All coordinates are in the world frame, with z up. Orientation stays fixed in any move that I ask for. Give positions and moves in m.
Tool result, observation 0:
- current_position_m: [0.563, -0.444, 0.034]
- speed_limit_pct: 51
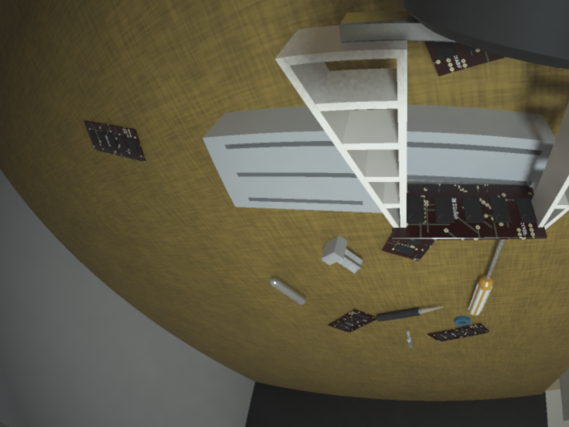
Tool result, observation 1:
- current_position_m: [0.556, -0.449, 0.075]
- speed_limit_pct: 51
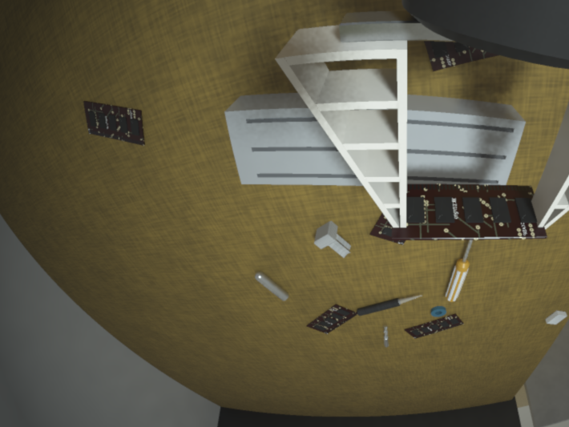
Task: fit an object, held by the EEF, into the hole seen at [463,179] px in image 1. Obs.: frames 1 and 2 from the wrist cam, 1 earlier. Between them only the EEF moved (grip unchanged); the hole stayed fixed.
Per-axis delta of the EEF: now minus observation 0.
[-0.007, -0.005, 0.041]
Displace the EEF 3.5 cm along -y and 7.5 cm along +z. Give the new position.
[0.556, -0.484, 0.150]
